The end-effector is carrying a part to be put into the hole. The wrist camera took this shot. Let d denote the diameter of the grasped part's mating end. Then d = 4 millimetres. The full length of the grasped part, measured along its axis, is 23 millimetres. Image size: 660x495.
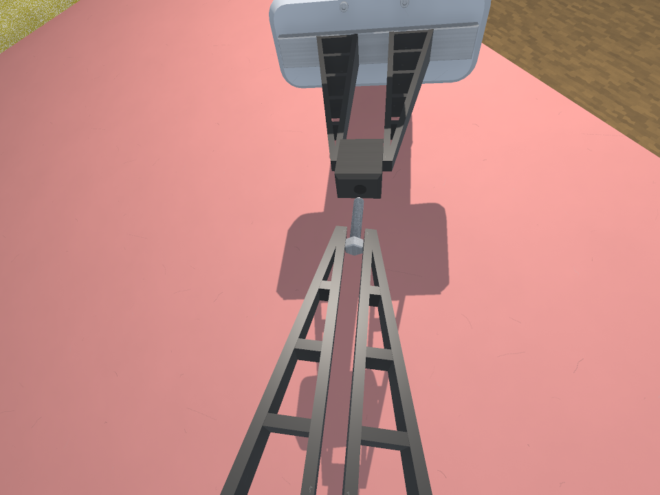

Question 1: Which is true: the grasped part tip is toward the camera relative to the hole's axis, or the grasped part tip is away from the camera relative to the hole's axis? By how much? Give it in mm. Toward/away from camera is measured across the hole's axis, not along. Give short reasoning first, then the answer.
Tip at (358, 200), hole at (360, 189)
Gap along the axis ≈ 6.1 mm
Pushed straight in, it lands at (360, 189)
Its miss has a component of 0.0 px away from the camera
Scale that way ≈ 1.81 px/mm
Offset = 0.0 / 1.81 = 0.0 mm
Final answer: 0.0 mm
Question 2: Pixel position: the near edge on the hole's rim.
(360, 184)
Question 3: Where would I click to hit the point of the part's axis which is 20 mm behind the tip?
(354, 242)
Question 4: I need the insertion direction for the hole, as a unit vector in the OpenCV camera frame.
[0.12, -0.81, 0.57]
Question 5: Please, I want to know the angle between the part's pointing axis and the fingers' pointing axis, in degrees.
0 deg
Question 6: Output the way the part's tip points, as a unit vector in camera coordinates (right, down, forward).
[0.12, -0.81, 0.57]
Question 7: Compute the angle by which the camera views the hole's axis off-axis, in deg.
45 deg
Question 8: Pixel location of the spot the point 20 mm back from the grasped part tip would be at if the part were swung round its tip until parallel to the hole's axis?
(354, 242)
